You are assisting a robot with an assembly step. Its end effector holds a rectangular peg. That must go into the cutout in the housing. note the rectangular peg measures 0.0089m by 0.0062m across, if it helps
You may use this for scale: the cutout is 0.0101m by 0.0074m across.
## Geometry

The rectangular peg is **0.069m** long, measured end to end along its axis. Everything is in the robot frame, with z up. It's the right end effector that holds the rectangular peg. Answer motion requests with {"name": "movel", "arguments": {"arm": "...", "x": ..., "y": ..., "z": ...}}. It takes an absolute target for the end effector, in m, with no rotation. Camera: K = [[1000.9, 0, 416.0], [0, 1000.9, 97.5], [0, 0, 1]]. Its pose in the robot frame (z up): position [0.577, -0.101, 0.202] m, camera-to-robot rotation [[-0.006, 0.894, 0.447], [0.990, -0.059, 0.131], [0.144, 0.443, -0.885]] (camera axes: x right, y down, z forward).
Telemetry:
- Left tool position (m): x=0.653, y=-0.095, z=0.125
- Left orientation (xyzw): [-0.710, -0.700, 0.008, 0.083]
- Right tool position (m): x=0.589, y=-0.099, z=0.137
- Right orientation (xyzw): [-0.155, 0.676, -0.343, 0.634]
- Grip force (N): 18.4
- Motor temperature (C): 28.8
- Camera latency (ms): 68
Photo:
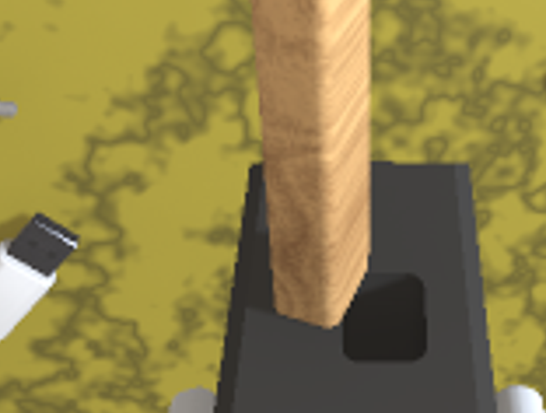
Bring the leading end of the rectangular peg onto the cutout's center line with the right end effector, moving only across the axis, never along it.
{"name": "movel", "arguments": {"arm": "right", "x": 0.590, "y": -0.094, "z": 0.141}}
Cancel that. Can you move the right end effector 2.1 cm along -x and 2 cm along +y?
{"name": "movel", "arguments": {"arm": "right", "x": 0.568, "y": -0.079, "z": 0.137}}
